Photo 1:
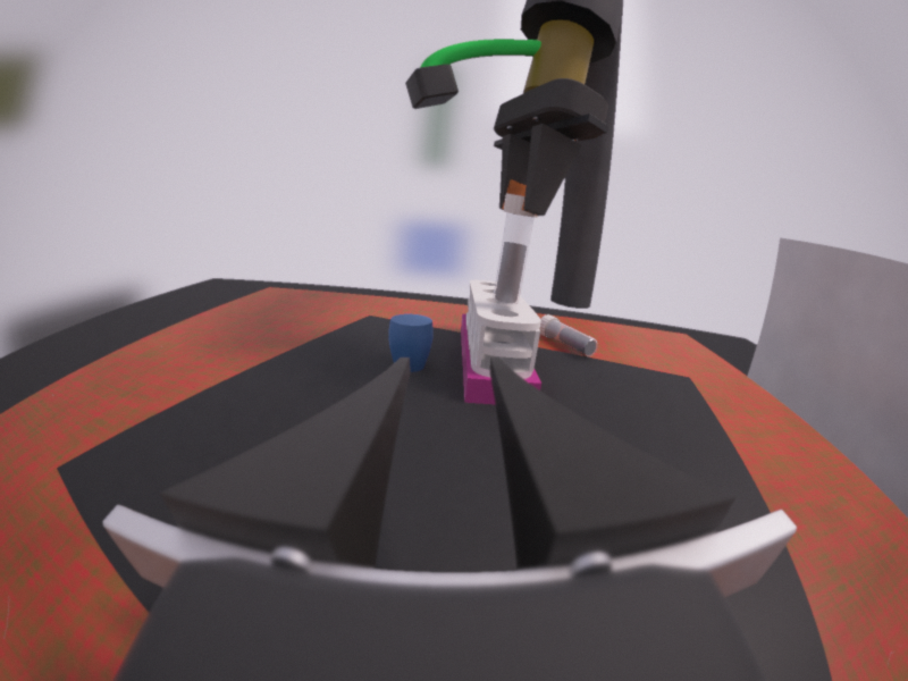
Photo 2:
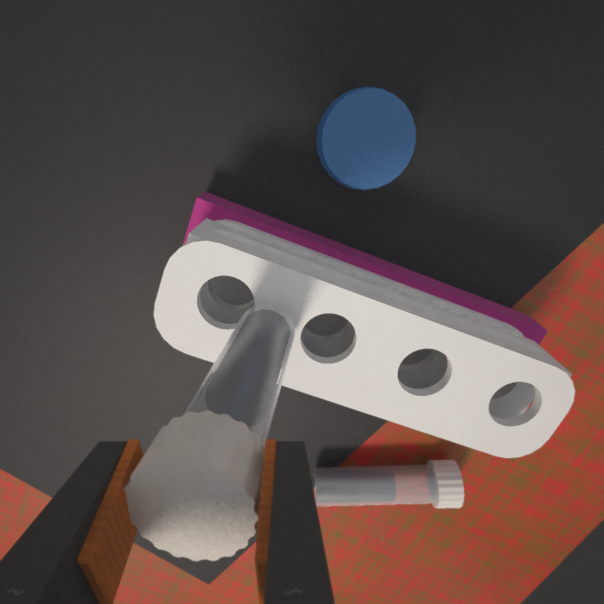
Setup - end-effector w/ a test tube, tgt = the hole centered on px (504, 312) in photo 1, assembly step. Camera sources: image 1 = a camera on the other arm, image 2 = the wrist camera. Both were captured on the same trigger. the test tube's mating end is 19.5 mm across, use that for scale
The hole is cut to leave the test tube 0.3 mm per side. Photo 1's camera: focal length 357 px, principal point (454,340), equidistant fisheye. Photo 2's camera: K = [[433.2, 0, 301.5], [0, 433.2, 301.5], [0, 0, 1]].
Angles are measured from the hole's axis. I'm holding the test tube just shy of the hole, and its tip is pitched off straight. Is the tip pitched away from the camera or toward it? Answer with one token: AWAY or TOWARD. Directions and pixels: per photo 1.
AWAY

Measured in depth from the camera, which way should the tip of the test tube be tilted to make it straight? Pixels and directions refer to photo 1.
Toward the camera

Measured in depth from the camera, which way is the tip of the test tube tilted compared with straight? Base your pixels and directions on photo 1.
Away from the camera

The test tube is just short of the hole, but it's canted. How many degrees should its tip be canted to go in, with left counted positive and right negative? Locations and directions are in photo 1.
-3°

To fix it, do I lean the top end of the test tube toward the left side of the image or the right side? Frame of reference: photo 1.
Left side

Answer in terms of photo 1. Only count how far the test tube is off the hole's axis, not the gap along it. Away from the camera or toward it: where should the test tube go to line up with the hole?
Toward it

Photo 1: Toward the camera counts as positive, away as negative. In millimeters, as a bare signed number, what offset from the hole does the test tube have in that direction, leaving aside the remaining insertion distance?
-16.6

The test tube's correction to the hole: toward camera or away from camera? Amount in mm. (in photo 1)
Toward camera, 16.6 mm.
